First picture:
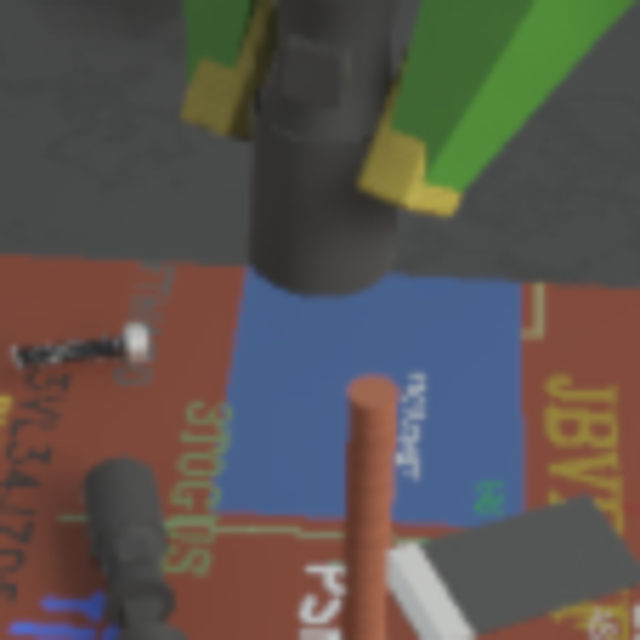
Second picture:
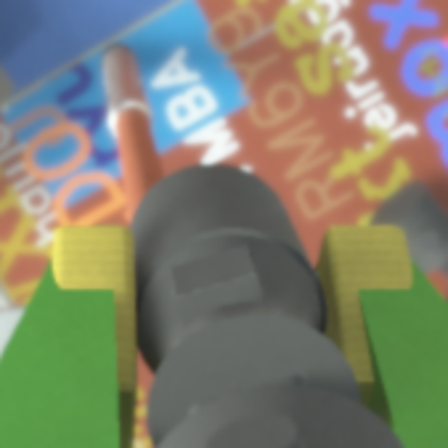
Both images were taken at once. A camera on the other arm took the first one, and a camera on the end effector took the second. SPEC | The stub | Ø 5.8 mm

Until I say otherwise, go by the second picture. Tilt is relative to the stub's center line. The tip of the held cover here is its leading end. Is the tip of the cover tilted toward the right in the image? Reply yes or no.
yes

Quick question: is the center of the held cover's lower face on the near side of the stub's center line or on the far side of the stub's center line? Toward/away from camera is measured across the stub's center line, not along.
Near side

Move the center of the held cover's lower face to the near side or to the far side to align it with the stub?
Far side

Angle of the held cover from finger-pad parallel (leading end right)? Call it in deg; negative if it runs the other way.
1

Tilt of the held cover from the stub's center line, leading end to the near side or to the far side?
Near side

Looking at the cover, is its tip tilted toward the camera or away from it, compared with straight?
toward
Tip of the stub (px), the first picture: [373, 391]
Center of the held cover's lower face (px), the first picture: [319, 256]
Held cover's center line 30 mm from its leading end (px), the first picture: [336, 14]
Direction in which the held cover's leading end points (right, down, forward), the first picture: [-0.04, 0.78, 0.62]
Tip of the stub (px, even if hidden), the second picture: [156, 239]
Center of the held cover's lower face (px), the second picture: [209, 240]
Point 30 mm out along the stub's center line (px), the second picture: [176, 333]
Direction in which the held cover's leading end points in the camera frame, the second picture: [0.02, -0.34, 0.94]
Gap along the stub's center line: 22.1 mm
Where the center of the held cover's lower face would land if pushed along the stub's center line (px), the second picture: [189, 184]
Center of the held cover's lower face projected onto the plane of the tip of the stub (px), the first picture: [316, 409]
